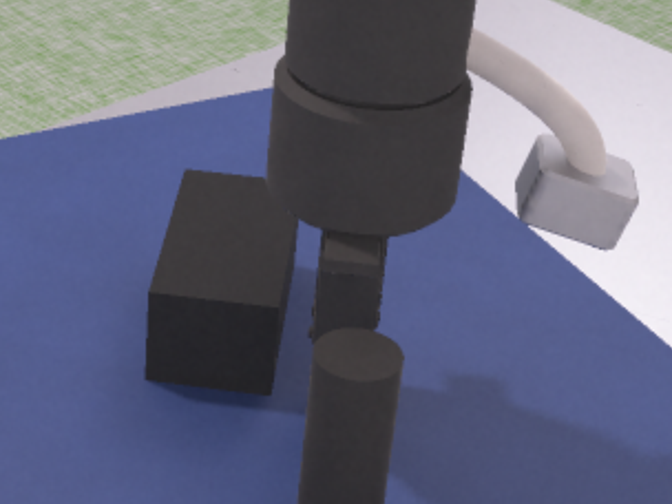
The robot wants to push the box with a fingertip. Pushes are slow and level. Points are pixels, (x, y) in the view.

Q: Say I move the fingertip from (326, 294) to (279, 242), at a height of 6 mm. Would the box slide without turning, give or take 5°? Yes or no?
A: No
